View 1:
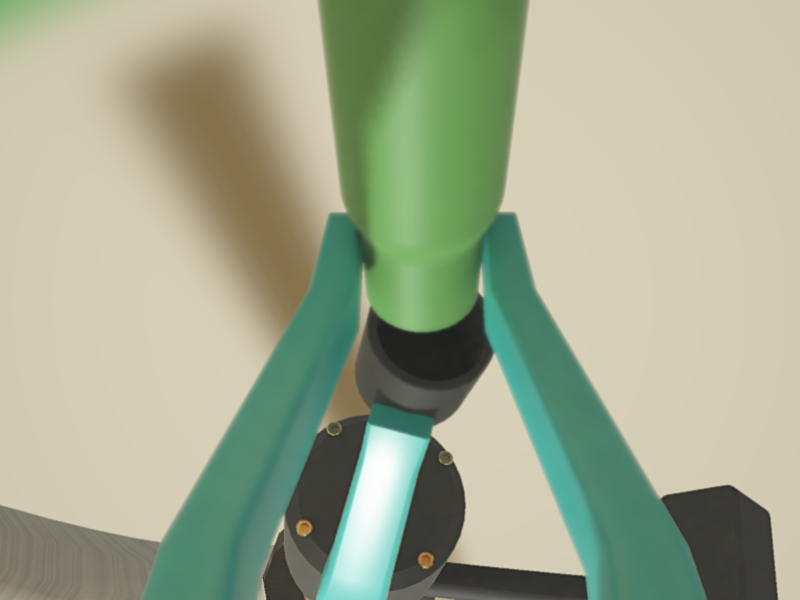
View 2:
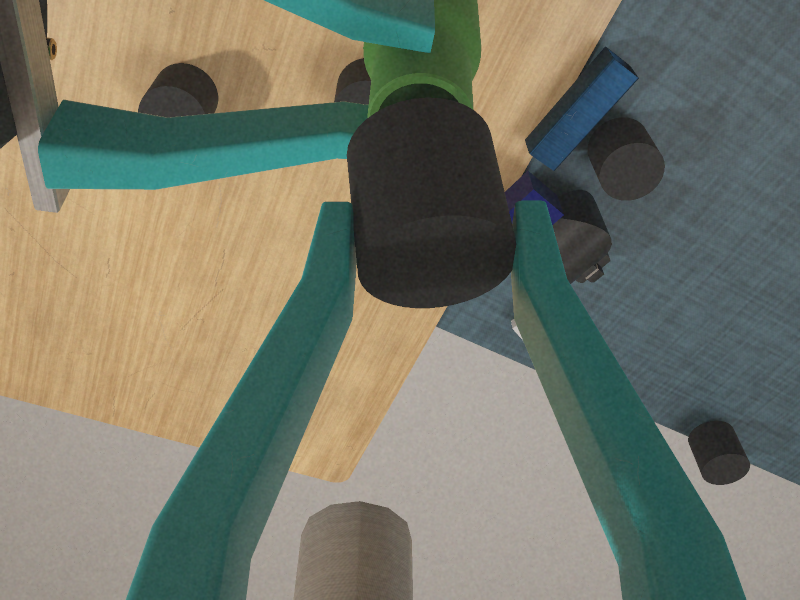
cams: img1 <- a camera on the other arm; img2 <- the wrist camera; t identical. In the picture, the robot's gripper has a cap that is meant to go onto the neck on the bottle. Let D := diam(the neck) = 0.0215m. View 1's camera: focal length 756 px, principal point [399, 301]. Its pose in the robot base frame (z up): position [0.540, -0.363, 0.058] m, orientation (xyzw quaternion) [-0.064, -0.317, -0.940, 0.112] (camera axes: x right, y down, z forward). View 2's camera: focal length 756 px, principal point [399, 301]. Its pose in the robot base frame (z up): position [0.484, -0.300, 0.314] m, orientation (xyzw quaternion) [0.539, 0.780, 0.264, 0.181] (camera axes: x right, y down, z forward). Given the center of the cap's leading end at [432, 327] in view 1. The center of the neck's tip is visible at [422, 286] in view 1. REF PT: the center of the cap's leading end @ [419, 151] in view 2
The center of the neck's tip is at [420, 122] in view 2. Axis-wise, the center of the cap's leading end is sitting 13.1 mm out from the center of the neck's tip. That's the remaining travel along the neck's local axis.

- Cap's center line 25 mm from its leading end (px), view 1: [413, 371]
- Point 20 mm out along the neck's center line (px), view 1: [421, 343]
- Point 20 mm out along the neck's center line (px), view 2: [419, 184]
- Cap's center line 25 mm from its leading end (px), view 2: [437, 261]
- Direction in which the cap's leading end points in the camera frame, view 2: [-0.11, -0.85, 0.52]
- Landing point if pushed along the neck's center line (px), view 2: [420, 112]
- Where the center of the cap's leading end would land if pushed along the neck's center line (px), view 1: [433, 288]
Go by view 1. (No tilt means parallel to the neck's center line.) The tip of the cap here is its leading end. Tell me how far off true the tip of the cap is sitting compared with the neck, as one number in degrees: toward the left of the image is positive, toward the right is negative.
-10°
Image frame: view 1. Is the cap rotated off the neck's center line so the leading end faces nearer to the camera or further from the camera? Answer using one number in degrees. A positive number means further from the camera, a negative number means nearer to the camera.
-10
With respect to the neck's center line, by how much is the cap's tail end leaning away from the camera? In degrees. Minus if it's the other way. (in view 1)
10
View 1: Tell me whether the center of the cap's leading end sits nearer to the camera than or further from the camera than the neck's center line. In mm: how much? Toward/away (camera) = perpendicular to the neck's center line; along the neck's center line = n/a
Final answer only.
Nearer, 0.5 mm
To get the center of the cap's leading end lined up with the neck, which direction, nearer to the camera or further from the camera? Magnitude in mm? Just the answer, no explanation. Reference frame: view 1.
Further, 0.5 mm
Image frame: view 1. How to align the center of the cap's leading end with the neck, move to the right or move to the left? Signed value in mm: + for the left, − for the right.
2.3
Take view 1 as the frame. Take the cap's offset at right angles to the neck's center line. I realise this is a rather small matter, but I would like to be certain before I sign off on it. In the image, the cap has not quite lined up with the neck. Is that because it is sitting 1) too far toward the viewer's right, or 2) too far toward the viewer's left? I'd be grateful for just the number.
1
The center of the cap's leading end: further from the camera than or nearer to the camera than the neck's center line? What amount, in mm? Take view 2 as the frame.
Nearer, 2.3 mm
